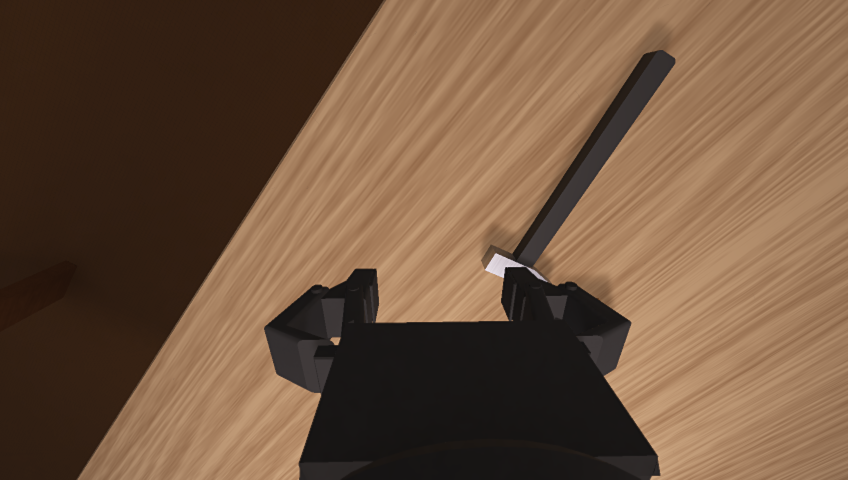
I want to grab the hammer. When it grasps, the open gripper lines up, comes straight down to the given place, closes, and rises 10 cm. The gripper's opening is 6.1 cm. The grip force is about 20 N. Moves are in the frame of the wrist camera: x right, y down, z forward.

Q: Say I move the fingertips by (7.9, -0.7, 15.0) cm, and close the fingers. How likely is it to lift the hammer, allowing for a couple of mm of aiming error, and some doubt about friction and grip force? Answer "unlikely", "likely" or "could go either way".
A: could go either way
